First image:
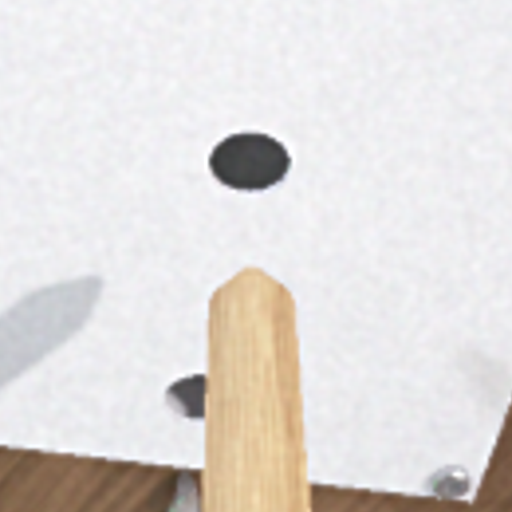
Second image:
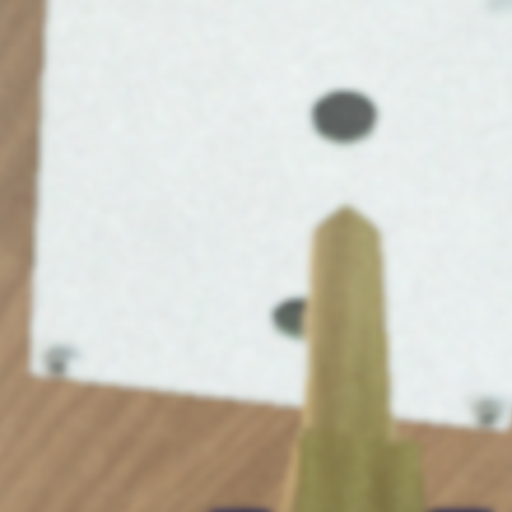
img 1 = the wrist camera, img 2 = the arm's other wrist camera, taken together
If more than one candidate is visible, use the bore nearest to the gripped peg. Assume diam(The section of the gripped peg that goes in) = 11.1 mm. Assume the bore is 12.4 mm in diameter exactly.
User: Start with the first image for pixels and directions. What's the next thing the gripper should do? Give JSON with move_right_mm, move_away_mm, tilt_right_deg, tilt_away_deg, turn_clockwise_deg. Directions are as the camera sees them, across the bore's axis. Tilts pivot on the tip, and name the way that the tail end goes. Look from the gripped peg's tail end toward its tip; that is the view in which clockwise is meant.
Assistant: {"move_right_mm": 0.0, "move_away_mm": -0.2, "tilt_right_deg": 0, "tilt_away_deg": 0, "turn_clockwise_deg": 0}
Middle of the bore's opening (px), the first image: [249, 166]
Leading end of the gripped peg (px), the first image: [251, 273]
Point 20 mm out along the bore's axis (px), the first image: [251, 255]
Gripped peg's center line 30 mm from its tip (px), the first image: [255, 461]
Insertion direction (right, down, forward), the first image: [0.00, -0.46, 0.89]
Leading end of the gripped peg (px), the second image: [346, 209]
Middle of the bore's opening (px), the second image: [344, 117]
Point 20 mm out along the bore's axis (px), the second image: [345, 196]
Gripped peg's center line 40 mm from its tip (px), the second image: [348, 445]
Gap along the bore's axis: 23.3 mm
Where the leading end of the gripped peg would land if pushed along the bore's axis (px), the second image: [344, 116]
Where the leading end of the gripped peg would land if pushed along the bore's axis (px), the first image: [249, 167]
